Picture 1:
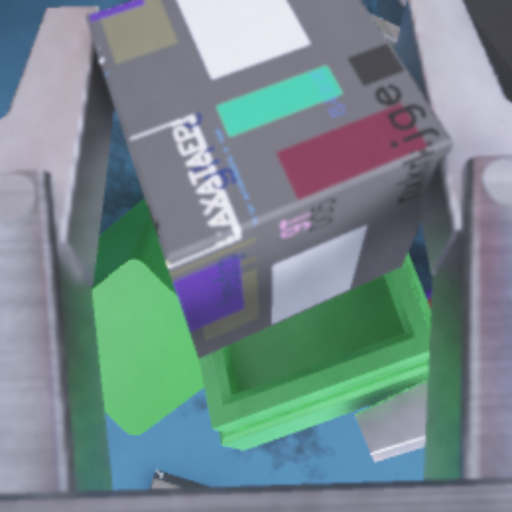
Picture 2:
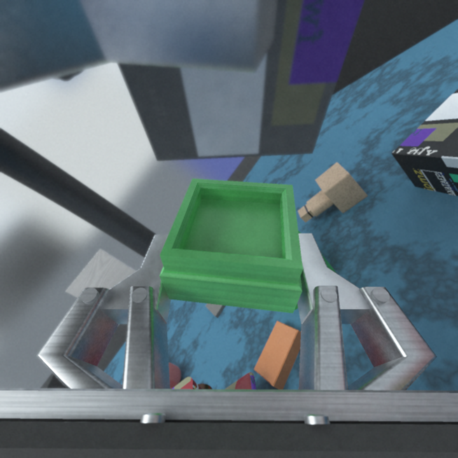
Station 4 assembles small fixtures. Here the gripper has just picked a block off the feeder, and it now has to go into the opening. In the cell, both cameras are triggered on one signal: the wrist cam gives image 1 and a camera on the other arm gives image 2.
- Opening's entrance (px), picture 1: (289, 270)
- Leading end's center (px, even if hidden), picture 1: (260, 211)
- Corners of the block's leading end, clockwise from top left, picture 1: (136, 162), (308, 98), (397, 265), (200, 354)
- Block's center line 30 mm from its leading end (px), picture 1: (257, 111)
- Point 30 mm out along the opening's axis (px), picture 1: (244, 220)
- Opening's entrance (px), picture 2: (236, 214)
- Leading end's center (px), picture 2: (232, 112)
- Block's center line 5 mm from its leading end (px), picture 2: (231, 90)
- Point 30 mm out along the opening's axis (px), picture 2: (238, 124)
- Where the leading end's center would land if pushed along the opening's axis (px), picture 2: (231, 221)
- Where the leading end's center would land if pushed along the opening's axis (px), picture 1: (309, 270)
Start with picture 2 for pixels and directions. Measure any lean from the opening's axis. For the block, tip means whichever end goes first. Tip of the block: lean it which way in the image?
Left
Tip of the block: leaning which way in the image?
Right
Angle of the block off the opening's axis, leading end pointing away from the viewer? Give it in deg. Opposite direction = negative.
15
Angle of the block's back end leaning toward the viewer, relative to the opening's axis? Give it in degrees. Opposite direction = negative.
15
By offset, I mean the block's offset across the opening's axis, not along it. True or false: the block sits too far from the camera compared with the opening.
False
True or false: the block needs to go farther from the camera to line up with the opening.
True
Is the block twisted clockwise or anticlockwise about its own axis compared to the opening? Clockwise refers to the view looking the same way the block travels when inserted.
Anticlockwise
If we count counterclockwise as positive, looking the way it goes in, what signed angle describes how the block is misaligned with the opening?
8°
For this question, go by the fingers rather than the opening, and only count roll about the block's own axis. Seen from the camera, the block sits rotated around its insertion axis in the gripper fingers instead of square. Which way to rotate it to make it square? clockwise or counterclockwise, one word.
clockwise
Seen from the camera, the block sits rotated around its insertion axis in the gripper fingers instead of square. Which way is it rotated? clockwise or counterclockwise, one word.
counterclockwise
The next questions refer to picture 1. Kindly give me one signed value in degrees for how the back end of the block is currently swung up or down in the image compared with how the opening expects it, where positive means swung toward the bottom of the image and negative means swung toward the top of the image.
-4°
